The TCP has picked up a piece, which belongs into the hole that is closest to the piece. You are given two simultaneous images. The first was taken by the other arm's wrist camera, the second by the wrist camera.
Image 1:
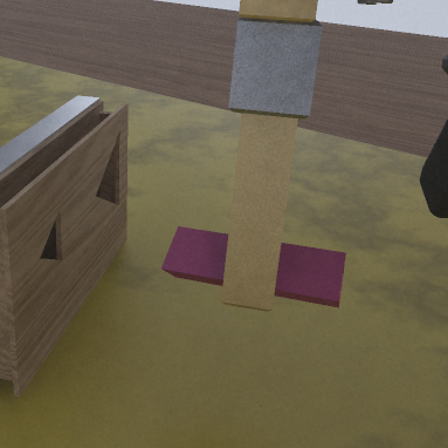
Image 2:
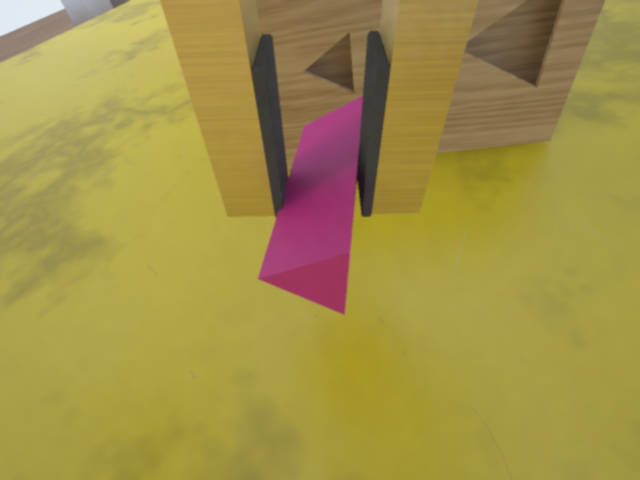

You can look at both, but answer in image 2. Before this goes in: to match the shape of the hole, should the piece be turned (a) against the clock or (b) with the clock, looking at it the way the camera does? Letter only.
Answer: a

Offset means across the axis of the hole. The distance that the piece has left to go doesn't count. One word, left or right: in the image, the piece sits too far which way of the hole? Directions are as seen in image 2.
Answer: right

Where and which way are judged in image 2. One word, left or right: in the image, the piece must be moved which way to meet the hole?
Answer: left

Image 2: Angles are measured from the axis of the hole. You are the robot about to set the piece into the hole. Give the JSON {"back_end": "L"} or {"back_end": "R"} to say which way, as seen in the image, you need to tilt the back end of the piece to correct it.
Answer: {"back_end": "R"}

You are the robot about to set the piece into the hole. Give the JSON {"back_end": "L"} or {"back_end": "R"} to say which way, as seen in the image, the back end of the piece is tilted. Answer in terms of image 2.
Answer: {"back_end": "L"}
